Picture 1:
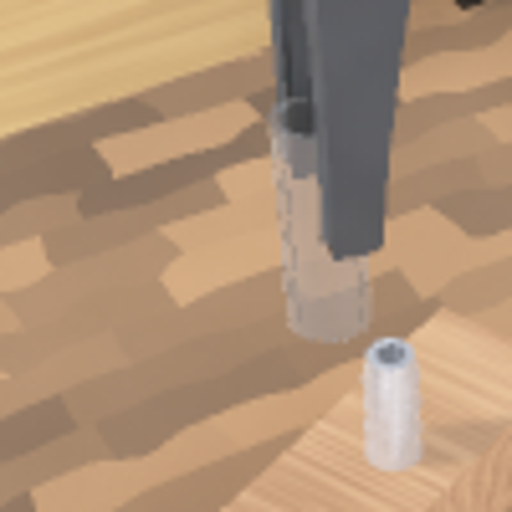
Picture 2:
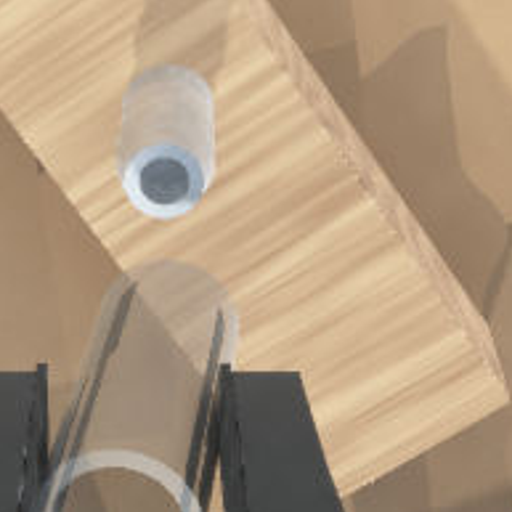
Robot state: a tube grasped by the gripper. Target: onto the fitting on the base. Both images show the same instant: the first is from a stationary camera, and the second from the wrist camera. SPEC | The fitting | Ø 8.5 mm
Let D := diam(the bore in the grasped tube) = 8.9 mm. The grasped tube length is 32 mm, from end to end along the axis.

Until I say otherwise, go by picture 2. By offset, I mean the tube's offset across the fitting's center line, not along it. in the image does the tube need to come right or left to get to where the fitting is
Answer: left
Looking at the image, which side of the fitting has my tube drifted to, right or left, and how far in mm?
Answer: Right, 1 mm
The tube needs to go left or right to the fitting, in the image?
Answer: Left
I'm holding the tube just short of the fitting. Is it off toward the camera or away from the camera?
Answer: It's off away from the camera.
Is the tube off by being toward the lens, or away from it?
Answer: Away from the lens, 9 mm.
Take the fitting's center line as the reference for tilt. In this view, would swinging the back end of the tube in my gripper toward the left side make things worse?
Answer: Yes
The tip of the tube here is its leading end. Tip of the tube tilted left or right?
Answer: Right
